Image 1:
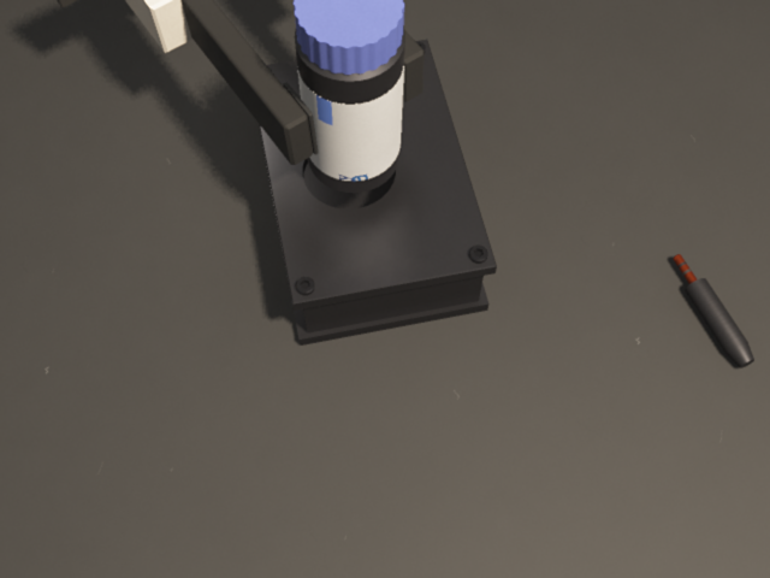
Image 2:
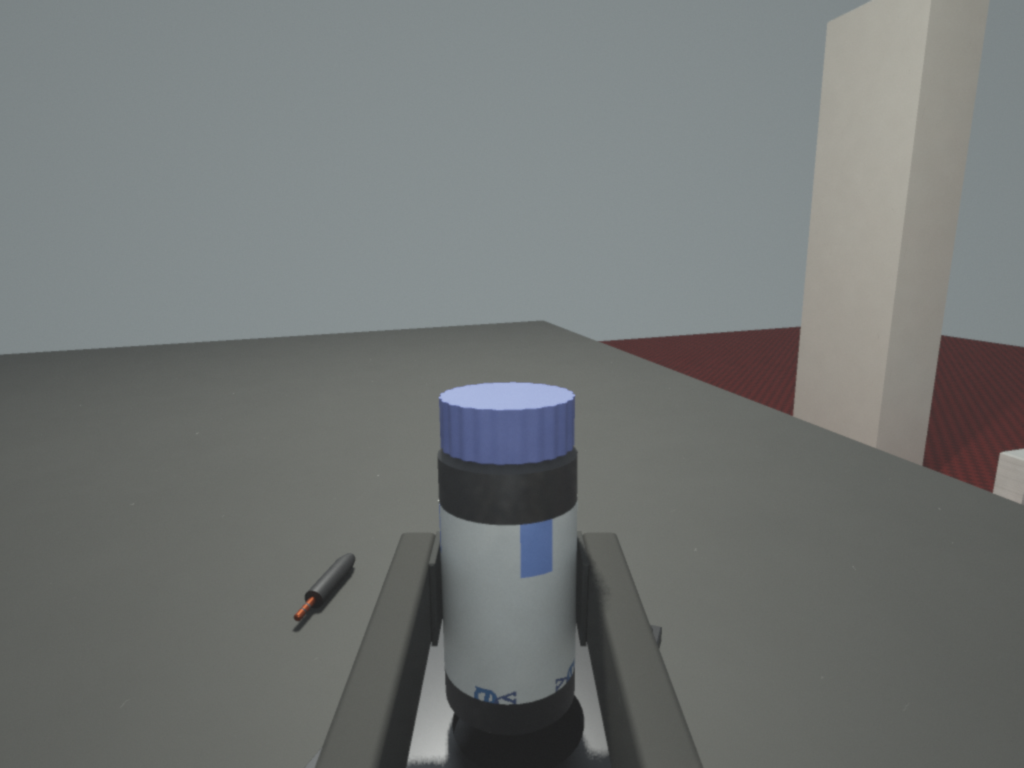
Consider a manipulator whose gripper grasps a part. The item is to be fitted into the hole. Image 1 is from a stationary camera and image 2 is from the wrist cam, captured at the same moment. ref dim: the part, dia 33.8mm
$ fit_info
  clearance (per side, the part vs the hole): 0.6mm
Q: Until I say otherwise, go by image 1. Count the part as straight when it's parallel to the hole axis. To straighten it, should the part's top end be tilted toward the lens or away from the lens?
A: Away from the lens, 3.1 degrees.

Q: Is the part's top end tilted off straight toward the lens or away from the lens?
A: Toward the lens, 3.1 degrees.

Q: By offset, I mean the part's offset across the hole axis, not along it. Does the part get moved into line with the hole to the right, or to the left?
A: left

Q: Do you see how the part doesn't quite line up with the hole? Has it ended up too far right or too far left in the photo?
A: It's ended up too far right.

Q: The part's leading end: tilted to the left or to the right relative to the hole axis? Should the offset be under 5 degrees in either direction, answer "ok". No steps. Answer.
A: ok

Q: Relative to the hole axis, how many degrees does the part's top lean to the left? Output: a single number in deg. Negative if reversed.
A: -0.4
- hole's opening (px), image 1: [349, 169]
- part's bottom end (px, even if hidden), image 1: [353, 156]
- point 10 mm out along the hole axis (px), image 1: [348, 153]
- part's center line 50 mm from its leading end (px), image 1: [351, 69]
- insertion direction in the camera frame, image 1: [0.00, 0.47, 0.88]
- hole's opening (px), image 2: [518, 717]
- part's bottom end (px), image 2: [510, 691]
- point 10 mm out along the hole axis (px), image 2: [517, 685]
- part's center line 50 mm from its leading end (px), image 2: [508, 512]
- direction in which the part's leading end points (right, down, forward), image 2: [0.01, 0.98, 0.19]
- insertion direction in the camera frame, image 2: [0.03, 0.97, 0.24]
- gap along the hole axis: 8 mm
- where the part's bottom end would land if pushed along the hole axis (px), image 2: [511, 716]
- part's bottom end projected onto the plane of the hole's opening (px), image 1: [354, 168]

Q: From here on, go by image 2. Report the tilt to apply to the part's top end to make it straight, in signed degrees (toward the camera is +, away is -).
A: +2.9°
